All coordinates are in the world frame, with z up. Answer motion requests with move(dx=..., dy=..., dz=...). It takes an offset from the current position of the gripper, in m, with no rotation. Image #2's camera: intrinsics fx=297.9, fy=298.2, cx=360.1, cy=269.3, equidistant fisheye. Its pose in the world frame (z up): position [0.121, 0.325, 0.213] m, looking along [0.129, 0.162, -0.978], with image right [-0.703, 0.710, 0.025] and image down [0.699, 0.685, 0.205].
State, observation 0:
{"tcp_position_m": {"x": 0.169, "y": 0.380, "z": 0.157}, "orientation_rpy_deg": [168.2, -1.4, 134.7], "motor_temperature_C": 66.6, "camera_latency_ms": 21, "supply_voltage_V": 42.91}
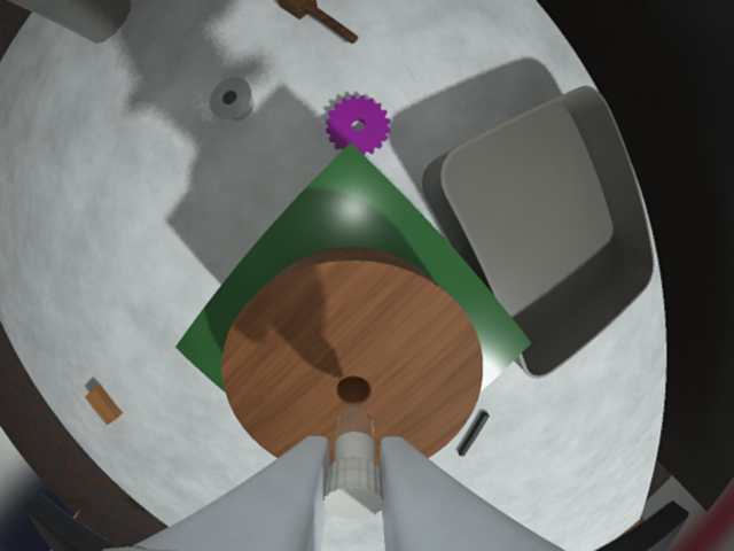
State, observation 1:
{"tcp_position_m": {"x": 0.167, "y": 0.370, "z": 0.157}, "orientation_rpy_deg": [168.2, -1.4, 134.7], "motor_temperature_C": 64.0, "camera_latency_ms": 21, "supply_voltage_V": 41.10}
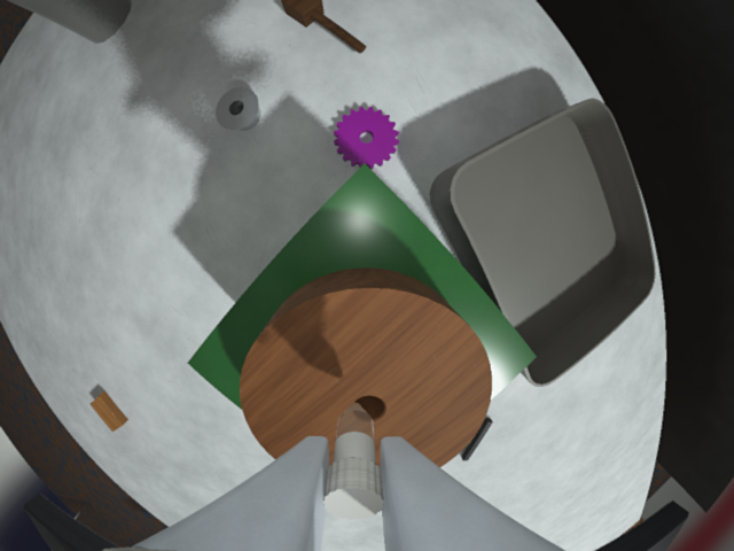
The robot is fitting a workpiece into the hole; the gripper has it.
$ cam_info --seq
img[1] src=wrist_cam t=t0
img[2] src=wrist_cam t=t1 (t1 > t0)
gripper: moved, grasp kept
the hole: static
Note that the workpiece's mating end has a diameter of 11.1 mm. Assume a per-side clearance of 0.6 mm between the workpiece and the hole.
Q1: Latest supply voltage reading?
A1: 41.10 V
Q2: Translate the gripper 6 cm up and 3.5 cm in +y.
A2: move(dx=0.000, dy=0.035, dz=0.060)
